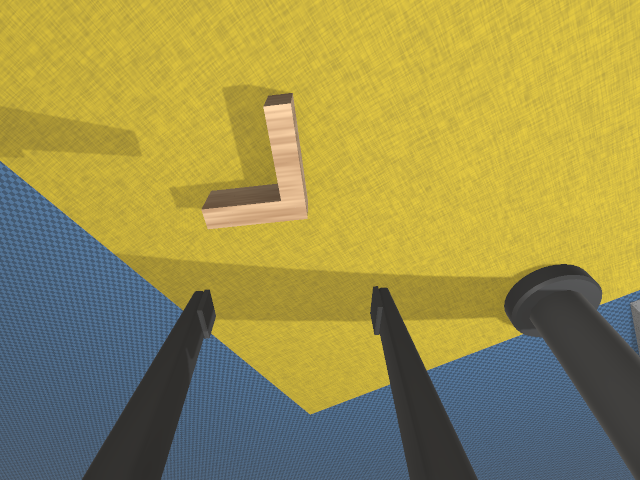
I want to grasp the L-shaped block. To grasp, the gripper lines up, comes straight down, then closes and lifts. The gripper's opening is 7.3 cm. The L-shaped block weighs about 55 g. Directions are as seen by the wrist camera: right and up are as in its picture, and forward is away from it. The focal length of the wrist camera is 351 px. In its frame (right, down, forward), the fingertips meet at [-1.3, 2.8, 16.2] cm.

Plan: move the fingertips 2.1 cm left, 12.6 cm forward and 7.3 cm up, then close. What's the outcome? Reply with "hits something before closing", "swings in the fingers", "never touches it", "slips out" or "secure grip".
hits something before closing
